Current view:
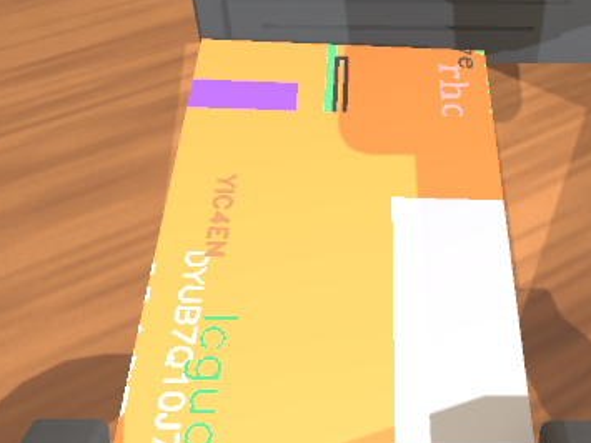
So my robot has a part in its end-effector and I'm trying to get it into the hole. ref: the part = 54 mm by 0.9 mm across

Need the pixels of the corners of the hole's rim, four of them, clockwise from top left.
(267, 24), (530, 26), (528, 31), (267, 29)

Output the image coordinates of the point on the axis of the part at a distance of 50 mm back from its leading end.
(334, 310)

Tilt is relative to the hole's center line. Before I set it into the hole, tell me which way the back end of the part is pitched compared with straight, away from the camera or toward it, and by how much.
Away from the camera by 3°

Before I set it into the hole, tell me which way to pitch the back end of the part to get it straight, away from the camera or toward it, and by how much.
Toward the camera by 3°

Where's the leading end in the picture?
(344, 45)

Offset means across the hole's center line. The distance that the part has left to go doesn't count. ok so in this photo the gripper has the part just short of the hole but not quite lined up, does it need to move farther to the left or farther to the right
farther to the right

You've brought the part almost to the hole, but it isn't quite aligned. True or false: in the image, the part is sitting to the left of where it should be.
True

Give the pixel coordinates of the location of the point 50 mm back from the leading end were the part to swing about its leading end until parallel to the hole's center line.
(351, 303)

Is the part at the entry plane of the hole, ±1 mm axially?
No

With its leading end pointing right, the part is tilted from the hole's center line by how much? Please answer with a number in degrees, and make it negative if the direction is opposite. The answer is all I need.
3

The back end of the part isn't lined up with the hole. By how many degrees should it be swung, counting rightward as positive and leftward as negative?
+3°

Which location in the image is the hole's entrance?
(401, 27)

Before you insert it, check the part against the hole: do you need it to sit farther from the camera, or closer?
Farther

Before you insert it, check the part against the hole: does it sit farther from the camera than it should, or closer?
Closer

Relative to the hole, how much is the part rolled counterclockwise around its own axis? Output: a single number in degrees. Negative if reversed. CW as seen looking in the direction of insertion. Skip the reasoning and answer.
0

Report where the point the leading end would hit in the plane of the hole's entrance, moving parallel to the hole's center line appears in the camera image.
(344, 27)

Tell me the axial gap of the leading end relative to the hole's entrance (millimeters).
5 mm

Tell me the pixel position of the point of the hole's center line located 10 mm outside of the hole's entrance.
(405, 65)
